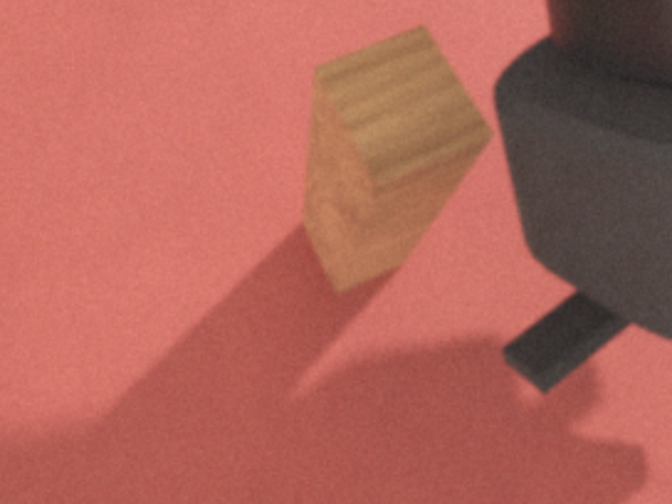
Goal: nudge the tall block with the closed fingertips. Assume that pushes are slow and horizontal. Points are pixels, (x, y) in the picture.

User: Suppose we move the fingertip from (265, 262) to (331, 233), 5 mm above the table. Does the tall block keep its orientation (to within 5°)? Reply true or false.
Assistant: false

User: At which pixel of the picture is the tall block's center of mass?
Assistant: (370, 190)

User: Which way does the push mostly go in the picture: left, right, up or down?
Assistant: right
